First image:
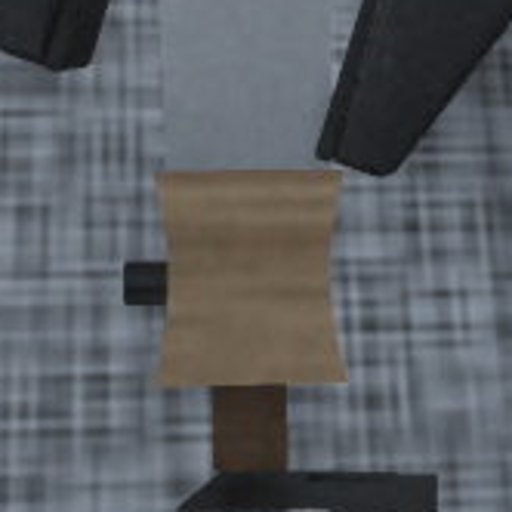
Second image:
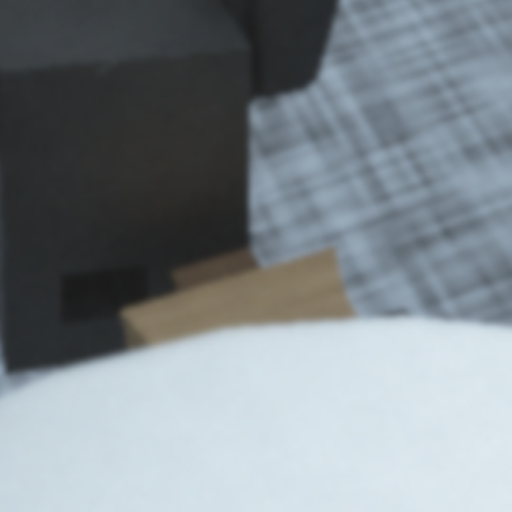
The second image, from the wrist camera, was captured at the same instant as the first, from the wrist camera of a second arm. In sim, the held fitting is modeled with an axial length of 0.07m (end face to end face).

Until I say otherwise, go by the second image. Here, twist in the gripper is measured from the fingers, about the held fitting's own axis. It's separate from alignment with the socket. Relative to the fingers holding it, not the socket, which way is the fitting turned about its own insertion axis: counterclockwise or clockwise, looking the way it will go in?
Counterclockwise

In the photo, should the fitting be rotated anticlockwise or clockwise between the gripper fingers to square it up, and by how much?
It should be rotated 9.7° clockwise between the fingers.

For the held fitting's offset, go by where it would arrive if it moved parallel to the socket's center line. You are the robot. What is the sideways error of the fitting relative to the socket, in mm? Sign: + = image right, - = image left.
+8.1 mm

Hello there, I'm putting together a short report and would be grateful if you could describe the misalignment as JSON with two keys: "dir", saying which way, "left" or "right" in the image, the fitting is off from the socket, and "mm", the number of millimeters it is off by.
{"dir": "right", "mm": 8.1}

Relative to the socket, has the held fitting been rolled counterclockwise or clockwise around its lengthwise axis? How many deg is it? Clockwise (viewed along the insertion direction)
9.6 degrees counterclockwise
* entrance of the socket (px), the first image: (347, 479)
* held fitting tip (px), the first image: (249, 468)
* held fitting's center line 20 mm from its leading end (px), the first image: (247, 236)
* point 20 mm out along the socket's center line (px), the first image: (350, 246)
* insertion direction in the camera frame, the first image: [-0.02, 0.99, -0.15]
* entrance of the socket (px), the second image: (105, 294)
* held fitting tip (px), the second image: (214, 280)
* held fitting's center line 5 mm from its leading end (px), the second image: (230, 309)
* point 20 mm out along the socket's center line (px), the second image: (151, 427)
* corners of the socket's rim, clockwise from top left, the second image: (60, 275), (148, 264), (148, 313), (61, 325)
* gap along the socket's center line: 0.7 mm
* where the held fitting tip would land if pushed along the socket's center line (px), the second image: (212, 276)
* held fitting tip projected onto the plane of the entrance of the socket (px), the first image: (249, 476)

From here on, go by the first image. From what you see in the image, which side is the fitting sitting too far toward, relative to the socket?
The left

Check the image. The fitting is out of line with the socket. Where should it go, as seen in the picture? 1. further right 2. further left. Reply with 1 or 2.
1
